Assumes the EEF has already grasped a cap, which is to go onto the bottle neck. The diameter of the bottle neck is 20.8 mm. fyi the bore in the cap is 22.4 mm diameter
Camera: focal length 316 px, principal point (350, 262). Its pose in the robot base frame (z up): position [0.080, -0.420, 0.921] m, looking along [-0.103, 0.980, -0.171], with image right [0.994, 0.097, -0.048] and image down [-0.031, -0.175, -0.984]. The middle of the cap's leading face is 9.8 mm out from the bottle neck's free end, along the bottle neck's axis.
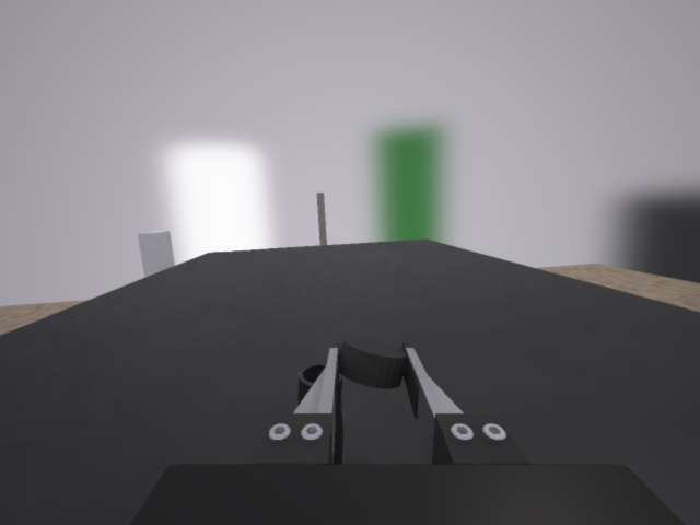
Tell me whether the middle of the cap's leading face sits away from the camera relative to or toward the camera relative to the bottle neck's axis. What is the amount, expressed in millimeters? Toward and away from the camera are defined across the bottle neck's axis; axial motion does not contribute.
Toward, 15.5 mm

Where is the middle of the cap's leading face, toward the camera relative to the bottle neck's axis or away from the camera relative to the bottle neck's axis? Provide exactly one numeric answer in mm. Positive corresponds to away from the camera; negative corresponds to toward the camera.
-15.5

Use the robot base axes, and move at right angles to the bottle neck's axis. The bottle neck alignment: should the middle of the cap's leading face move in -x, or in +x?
-x

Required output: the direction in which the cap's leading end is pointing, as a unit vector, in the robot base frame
[-0.24, -0.19, -0.95]

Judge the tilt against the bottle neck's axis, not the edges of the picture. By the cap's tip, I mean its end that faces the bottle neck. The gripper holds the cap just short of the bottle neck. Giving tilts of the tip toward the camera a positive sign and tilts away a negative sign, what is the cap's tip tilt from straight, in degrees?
+10.6°

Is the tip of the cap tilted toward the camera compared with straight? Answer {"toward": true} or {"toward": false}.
{"toward": true}

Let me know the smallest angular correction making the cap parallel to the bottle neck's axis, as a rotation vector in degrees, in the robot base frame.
[11, -8, -1]

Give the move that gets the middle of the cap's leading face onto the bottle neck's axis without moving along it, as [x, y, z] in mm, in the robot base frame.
[-22.5, 13.5, 2.3]

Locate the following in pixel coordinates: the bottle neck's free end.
(320, 373)

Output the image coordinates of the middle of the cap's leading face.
(368, 374)

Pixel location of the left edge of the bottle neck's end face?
(299, 372)

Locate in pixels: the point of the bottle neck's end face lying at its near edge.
(318, 385)

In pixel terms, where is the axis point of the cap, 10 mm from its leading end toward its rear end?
(373, 351)

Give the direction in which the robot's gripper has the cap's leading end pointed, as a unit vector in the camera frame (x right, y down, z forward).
[-0.21, 0.98, 0.00]

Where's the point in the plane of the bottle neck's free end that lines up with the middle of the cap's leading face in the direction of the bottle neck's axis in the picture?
(367, 395)
